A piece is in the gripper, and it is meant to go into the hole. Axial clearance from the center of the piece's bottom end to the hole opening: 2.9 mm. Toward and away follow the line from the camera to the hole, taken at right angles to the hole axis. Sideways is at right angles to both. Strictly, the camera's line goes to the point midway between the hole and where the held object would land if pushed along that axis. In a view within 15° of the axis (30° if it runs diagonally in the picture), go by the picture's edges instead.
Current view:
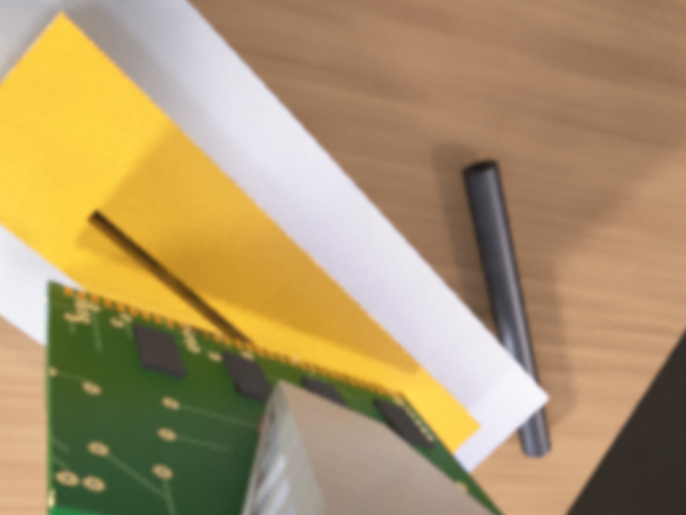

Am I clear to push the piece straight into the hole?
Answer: Not yet. Turn the piece 21° clockwise, as seen from its back end. Shift the piece 1 mm to the right and 1 mm further from the camera. Then guide it straight in.
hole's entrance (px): [244, 342]
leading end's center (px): [242, 345]
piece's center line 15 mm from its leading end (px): [263, 386]
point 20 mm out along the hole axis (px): [271, 396]
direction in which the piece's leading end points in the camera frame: [-0.29, -0.47, 0.84]
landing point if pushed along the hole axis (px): [238, 338]
